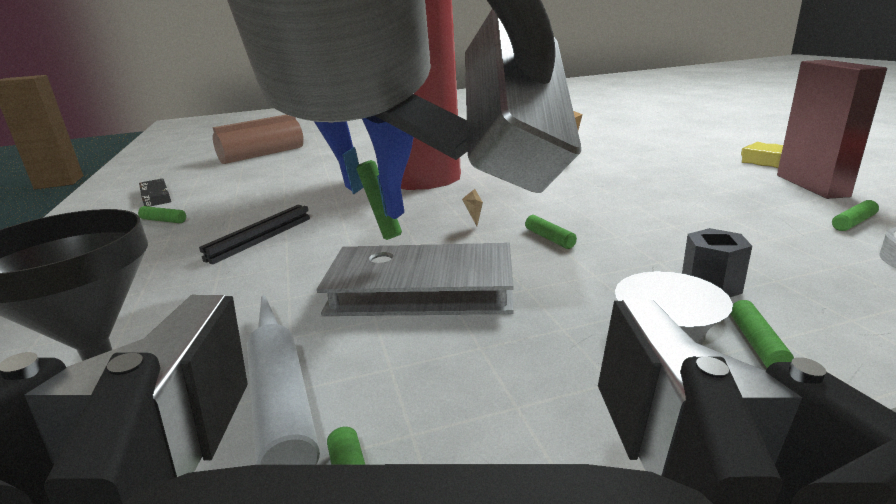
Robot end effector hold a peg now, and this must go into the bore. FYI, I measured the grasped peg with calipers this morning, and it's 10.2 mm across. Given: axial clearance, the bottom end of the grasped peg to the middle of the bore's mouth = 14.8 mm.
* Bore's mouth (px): (381, 257)
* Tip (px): (393, 237)
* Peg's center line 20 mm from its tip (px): (379, 200)
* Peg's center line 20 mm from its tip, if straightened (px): (389, 199)
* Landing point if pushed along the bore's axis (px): (396, 263)
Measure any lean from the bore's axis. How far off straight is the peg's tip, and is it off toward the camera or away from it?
22°, toward the camera
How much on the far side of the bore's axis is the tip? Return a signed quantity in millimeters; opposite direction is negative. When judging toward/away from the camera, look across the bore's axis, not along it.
-10
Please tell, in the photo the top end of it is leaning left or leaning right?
left
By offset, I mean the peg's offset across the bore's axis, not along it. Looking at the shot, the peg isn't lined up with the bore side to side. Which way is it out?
Right
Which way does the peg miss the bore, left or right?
right
